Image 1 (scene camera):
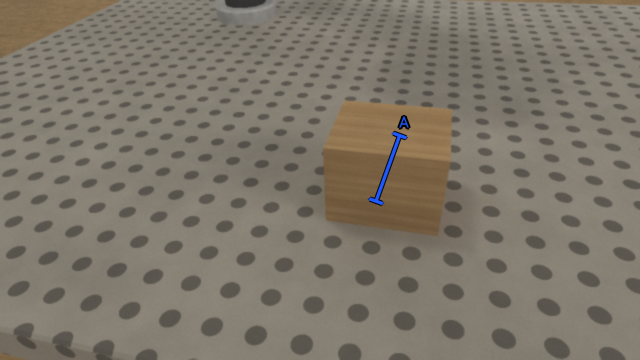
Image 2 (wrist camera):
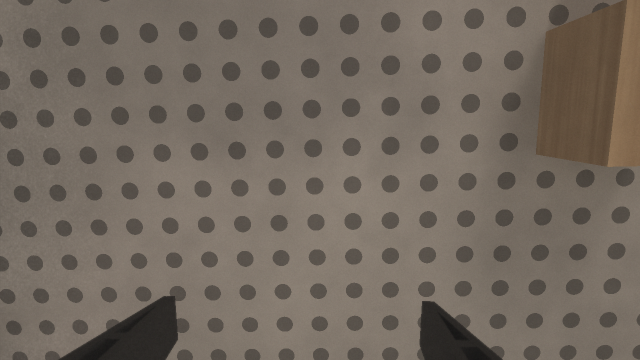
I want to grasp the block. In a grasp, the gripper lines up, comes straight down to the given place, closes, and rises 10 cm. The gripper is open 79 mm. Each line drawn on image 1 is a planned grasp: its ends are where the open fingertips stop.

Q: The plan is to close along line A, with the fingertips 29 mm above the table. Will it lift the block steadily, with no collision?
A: Yes.
